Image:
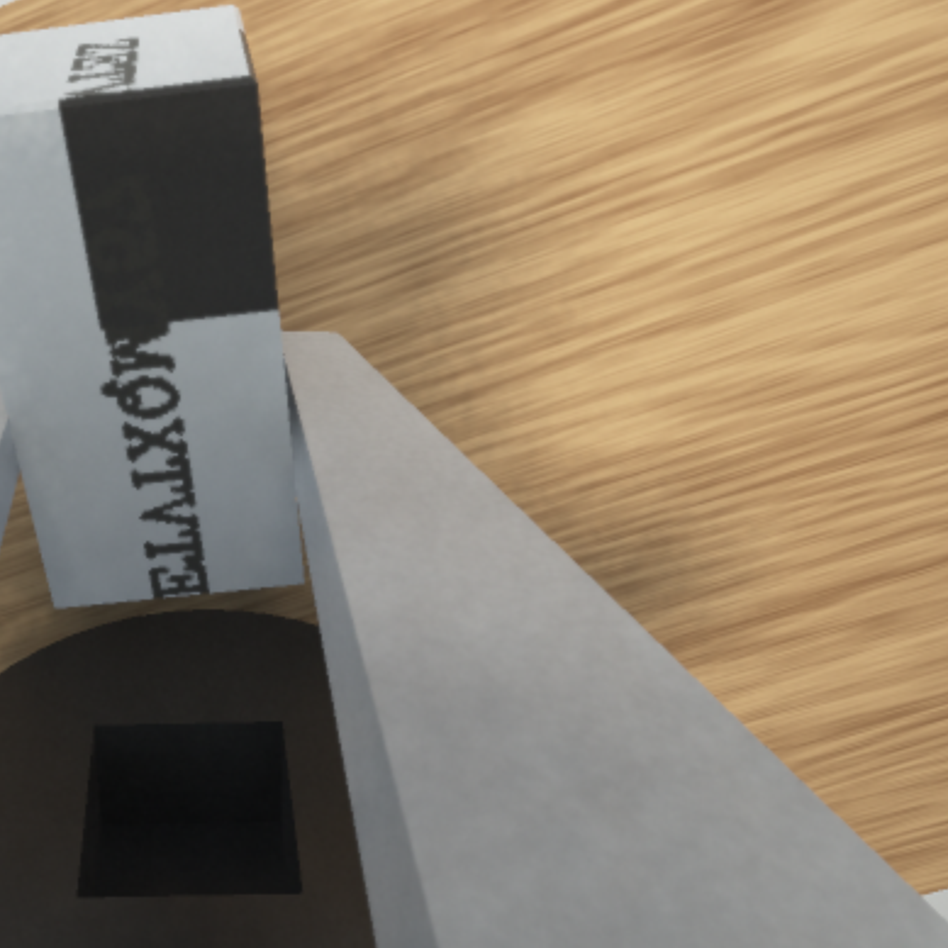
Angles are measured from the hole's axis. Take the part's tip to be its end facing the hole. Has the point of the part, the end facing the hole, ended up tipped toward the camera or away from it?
Away from it

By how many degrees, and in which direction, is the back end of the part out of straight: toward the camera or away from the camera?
6°, toward the camera

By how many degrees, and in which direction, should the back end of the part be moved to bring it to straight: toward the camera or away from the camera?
6°, away from the camera

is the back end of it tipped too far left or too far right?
left

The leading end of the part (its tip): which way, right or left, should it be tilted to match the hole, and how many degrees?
Left, 6°
